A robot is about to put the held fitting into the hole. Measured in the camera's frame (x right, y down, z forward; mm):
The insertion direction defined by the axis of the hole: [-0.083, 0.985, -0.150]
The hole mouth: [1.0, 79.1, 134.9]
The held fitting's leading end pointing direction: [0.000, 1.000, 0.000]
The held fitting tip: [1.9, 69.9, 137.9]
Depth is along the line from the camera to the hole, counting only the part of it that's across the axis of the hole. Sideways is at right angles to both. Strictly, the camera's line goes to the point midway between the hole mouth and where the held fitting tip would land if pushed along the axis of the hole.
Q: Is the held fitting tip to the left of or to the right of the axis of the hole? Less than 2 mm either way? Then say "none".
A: none
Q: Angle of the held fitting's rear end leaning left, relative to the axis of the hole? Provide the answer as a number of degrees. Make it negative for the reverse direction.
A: 4
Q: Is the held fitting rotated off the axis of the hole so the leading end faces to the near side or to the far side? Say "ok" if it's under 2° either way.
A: far side
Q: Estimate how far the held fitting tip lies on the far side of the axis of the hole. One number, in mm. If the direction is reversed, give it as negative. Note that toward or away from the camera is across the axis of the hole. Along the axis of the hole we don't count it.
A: 1.5
